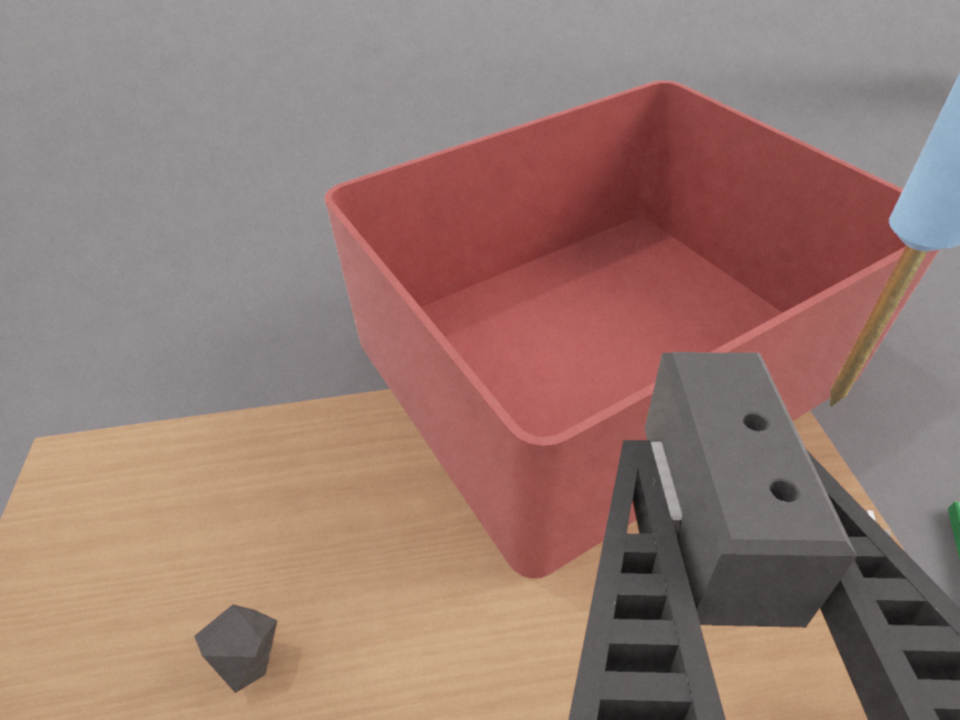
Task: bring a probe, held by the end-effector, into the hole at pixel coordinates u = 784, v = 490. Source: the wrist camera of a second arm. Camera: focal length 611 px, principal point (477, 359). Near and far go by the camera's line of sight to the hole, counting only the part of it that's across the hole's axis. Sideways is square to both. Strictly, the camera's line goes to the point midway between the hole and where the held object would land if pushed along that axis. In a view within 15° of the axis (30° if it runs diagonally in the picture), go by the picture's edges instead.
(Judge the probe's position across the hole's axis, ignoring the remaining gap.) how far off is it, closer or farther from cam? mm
farther, 6.2 mm
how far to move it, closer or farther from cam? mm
closer, 6.2 mm
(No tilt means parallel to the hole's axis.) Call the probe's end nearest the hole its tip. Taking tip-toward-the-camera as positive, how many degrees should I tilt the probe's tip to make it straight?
7 degrees
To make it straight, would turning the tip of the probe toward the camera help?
Yes
